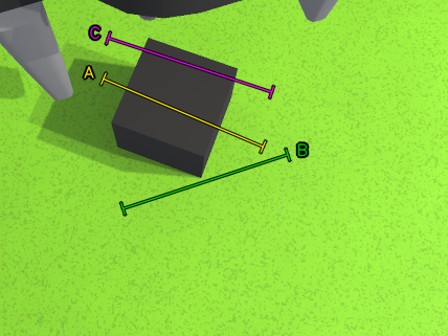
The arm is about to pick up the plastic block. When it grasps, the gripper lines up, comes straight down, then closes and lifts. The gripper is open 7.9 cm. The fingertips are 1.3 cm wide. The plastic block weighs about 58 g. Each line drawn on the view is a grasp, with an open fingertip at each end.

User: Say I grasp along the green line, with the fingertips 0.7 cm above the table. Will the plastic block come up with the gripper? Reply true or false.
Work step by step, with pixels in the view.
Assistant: Open fingertips: (123, 208) and (287, 154)
Way in: clear.
The fingers overlap it by 2.9 cm from their tips.
They only catch its edge, so the first finger pushes it aside.
Answer: false
